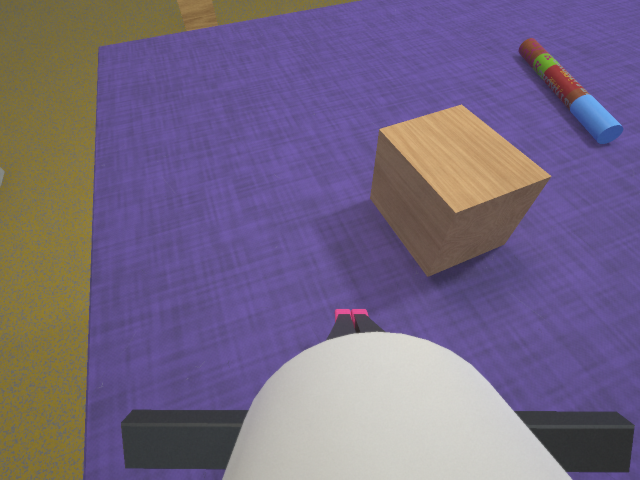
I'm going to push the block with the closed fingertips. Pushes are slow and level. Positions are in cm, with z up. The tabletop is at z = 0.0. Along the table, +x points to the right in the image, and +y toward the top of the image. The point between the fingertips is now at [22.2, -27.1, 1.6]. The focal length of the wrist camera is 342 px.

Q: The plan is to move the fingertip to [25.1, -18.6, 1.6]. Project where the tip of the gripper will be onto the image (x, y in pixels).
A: [390, 190]

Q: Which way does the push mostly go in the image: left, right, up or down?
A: up

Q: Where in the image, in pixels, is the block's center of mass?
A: [444, 189]

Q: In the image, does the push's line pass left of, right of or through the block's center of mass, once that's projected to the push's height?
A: Left of it

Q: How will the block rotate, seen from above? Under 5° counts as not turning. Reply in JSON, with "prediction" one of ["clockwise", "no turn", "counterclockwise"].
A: {"prediction": "clockwise"}

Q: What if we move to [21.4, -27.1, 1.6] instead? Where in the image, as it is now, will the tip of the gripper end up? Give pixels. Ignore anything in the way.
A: [333, 322]

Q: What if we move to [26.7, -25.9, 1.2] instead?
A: [441, 299]

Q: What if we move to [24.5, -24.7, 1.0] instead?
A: [392, 281]
